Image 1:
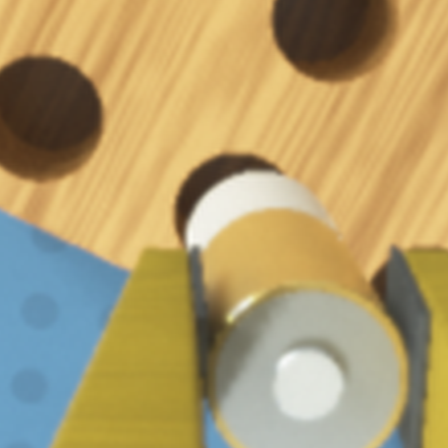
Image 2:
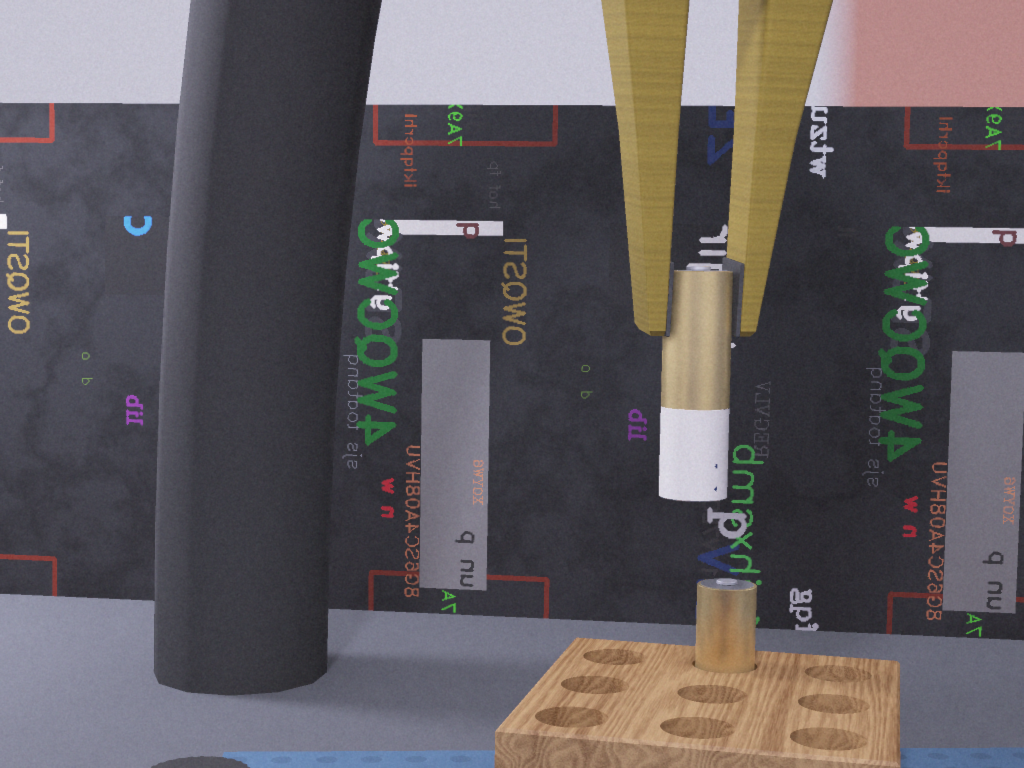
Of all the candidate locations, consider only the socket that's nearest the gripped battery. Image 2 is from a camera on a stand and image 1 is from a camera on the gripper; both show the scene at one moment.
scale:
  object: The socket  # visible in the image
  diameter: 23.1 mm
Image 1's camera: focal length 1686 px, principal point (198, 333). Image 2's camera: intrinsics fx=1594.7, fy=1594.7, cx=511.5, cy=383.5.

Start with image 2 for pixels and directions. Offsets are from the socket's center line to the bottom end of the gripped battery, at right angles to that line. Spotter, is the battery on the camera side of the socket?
No
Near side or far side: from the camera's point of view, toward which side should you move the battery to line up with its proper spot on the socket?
Near side
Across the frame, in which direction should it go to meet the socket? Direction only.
right
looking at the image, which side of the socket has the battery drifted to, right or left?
left
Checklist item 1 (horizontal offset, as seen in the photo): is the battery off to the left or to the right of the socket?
Left
